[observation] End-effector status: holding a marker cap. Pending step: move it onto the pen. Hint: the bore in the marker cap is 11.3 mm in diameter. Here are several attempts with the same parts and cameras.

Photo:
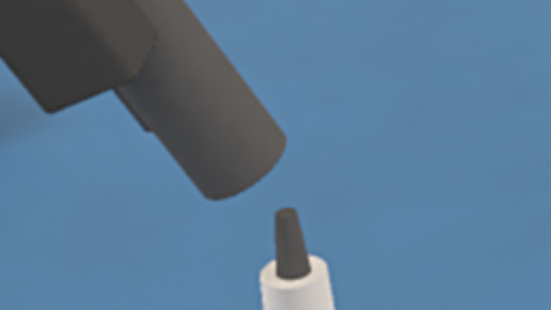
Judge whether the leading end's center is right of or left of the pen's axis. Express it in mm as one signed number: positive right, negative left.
-4

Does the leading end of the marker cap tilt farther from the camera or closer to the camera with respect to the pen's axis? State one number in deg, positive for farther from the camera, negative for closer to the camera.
2

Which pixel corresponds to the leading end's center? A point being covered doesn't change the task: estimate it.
(245,166)

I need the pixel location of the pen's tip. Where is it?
(285,212)

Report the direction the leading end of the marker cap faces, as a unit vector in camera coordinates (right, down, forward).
[0.51, 0.75, 0.42]

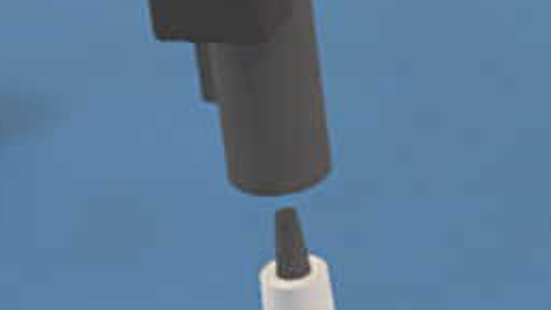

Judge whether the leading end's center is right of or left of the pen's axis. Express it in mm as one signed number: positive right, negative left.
0

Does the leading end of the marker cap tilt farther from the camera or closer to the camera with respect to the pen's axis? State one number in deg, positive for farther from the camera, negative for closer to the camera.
0

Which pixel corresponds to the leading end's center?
(280,173)

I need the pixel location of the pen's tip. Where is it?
(285,212)

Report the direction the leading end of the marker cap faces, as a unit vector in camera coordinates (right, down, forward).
[0.08, 0.92, 0.38]

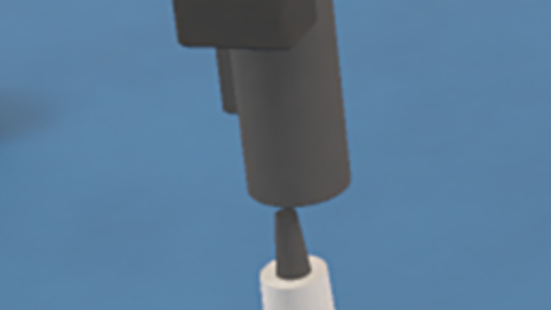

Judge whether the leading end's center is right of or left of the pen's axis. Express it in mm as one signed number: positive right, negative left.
2

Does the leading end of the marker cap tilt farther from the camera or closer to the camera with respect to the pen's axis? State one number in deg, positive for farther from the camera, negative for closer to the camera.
-2

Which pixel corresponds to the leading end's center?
(299,185)

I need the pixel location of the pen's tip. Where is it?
(285,212)

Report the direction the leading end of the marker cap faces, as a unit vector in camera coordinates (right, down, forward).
[0.07, 0.94, 0.35]

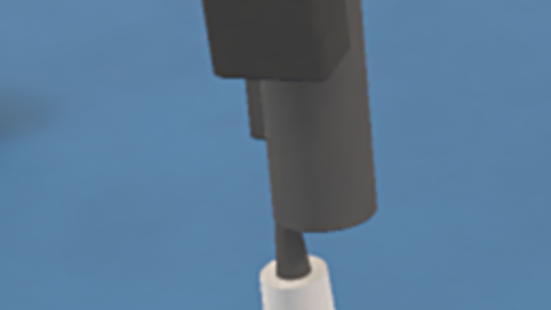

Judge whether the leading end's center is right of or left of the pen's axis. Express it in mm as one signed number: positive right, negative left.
5

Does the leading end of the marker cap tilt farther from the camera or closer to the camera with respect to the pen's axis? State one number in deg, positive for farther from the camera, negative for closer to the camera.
-6

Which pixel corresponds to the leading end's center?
(325,213)

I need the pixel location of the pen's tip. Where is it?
(285,212)

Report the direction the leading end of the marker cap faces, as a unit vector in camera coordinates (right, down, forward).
[0.06, 0.96, 0.28]

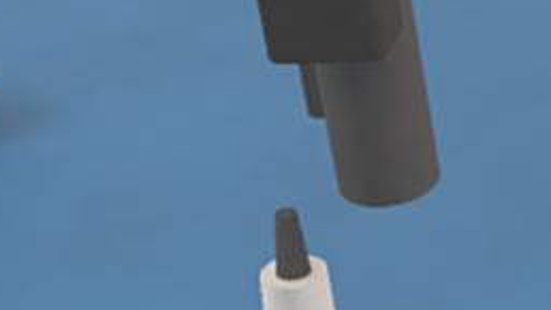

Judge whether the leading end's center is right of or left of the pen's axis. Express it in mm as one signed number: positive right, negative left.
14

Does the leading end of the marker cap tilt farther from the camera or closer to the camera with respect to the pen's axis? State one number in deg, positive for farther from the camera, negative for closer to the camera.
1

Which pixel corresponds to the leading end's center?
(389,182)

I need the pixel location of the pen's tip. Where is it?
(285,212)

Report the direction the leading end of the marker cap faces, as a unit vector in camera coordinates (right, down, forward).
[0.14, 0.91, 0.40]

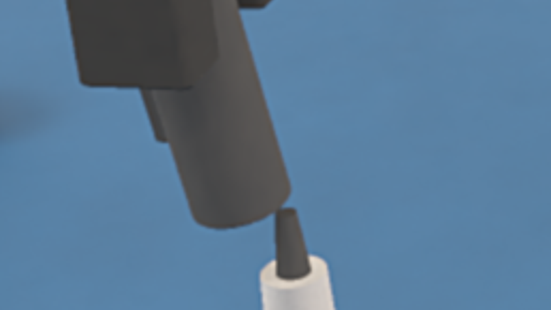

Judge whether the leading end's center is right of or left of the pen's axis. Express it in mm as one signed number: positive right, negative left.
-5

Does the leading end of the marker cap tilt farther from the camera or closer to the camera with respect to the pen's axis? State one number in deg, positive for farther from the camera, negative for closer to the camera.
1

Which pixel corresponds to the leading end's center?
(242,202)

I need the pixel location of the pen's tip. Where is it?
(285,212)

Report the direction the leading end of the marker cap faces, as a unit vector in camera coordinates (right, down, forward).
[0.21, 0.89, 0.41]

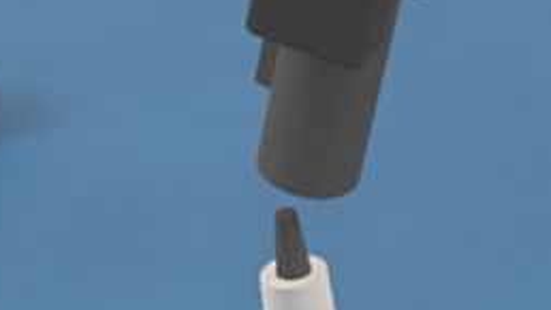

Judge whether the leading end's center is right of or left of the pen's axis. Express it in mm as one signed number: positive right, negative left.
4

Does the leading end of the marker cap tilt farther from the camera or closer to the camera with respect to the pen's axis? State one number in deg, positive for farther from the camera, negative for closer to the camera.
7

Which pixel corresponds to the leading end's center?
(307,171)

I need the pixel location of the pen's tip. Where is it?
(285,212)

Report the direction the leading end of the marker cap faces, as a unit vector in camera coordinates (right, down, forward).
[-0.22, 0.87, 0.44]
